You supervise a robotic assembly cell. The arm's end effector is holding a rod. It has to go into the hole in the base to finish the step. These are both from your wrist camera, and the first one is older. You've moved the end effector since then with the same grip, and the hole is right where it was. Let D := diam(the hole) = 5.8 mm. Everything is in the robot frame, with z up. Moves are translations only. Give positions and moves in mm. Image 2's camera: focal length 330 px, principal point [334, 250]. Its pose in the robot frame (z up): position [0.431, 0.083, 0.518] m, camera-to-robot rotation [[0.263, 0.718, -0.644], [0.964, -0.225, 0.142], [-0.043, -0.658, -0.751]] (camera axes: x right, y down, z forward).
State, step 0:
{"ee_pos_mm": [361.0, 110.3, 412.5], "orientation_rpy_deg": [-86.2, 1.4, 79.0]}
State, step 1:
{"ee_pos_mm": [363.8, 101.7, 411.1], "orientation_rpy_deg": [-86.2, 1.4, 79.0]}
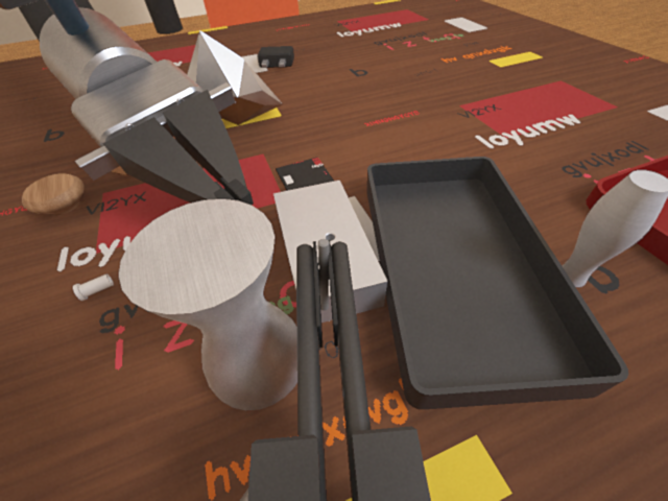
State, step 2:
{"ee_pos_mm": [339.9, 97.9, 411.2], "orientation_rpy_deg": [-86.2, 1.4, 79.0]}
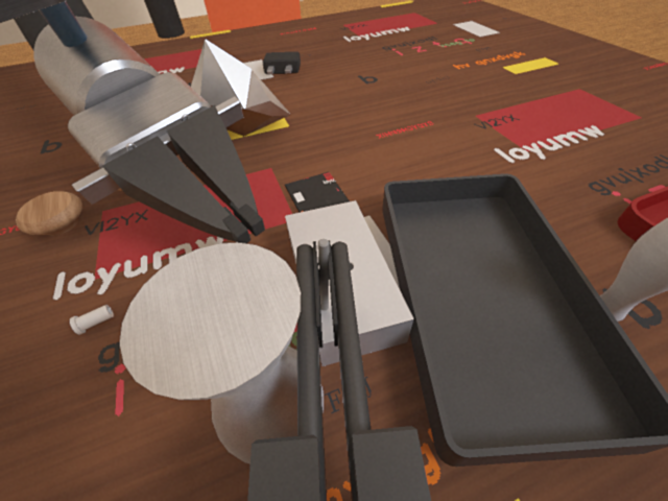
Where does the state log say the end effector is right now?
[339.9, 97.9, 411.2]
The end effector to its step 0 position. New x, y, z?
[361.0, 110.3, 412.5]
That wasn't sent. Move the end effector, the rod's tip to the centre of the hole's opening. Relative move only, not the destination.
[-21.9, 18.8, -1.3]
